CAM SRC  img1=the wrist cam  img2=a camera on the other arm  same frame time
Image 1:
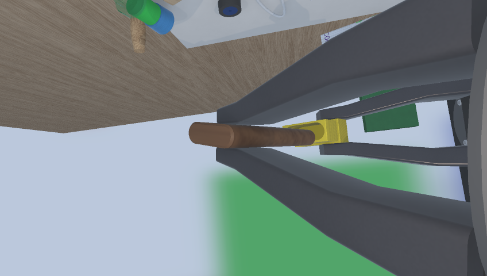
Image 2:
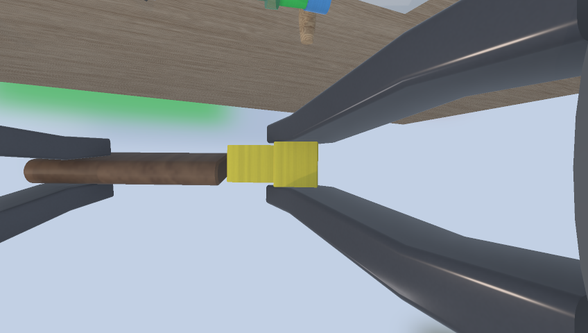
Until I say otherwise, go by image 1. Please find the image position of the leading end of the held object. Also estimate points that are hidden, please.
(295, 136)

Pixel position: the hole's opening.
(303, 133)

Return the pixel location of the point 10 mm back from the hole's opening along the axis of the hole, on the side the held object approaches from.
(296, 132)

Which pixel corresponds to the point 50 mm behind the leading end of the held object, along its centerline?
(256, 135)

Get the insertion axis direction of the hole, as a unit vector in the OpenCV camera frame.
[0.65, 0.02, 0.76]

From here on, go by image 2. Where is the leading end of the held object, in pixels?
(225, 168)

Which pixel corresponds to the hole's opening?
(237, 163)

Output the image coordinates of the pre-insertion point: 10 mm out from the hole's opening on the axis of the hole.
(216, 163)

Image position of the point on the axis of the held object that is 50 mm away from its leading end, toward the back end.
(127, 167)

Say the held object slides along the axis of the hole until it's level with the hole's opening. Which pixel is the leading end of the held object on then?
(238, 168)

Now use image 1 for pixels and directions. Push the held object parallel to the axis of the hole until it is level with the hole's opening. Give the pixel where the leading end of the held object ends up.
(299, 136)

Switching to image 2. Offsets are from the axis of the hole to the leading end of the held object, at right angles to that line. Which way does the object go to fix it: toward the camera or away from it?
Toward the camera, 3 mm.

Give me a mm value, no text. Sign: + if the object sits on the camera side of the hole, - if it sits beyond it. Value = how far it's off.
-3

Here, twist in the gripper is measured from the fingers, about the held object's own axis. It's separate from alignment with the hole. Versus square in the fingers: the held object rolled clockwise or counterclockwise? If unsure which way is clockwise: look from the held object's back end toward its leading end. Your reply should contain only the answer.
clockwise

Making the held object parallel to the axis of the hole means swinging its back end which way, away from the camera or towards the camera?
away

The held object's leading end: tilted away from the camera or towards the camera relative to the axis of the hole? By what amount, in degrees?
away, 2°

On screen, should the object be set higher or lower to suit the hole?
higher

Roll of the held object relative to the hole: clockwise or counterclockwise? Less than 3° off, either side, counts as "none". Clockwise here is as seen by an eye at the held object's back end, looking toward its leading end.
clockwise

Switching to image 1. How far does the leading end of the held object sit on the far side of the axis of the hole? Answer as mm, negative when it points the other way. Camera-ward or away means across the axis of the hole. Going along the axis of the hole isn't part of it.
3

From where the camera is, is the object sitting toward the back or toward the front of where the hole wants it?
back
